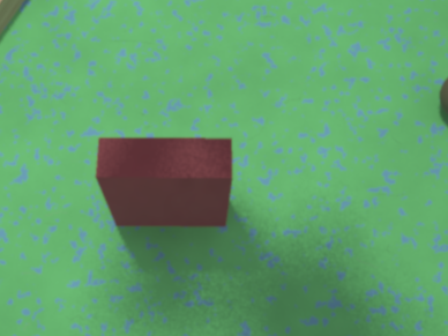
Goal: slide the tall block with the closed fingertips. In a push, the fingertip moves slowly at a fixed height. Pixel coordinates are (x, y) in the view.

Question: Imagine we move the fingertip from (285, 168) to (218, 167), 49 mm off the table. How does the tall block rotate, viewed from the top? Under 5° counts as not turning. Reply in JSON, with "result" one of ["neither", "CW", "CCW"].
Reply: {"result": "neither"}
